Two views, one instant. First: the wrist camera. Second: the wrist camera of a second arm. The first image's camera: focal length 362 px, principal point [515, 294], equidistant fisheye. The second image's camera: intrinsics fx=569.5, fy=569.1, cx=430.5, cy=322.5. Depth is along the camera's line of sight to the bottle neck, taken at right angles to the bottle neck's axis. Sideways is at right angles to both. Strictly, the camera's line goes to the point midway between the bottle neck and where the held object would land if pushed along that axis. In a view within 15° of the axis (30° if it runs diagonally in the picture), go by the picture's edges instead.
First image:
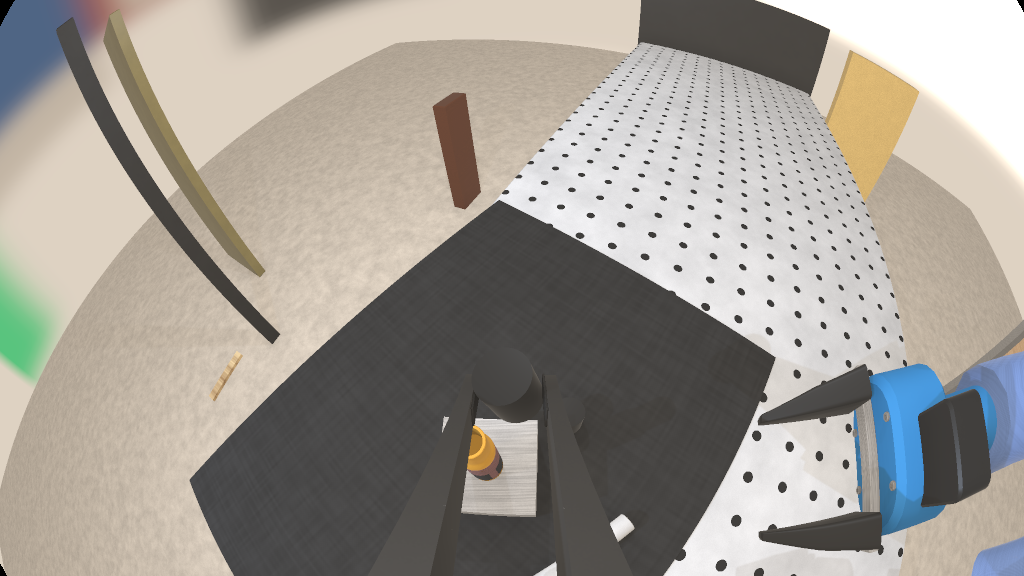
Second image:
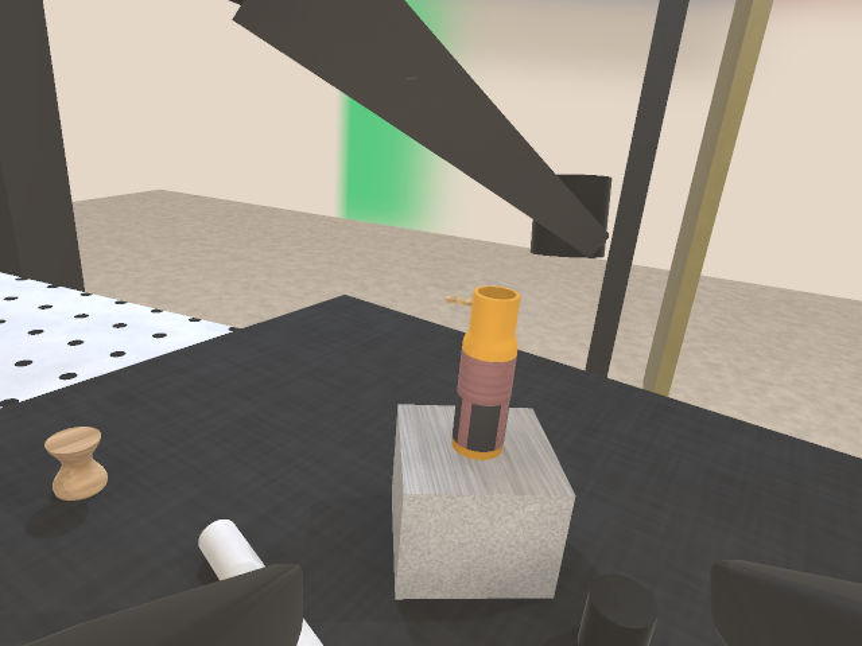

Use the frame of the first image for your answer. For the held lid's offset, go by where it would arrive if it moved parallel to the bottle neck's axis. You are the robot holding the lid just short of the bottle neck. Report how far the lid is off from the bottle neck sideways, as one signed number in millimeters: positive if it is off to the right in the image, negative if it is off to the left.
+29.7 mm
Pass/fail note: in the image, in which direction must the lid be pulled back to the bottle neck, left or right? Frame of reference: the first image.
Left
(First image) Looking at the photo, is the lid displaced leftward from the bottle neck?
No
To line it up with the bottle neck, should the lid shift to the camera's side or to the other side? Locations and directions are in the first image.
the camera's side
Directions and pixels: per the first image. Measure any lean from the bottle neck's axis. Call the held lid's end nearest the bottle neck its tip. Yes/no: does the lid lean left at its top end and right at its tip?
yes
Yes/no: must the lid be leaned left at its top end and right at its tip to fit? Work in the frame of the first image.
no
